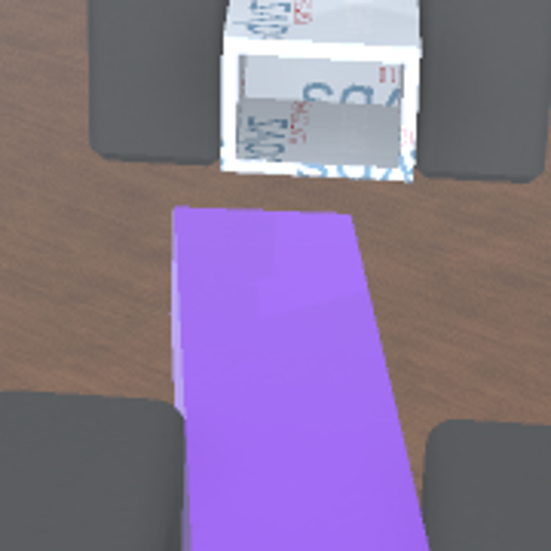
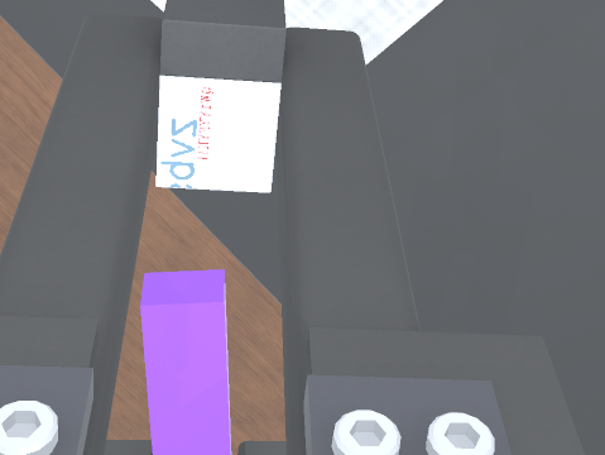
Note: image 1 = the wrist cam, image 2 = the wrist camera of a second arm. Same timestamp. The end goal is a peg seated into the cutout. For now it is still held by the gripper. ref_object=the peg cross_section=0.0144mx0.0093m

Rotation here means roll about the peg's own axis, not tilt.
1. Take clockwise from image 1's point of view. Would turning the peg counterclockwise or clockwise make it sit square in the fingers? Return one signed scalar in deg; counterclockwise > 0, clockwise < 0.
0

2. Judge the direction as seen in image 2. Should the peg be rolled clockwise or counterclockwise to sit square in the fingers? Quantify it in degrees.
0 deg
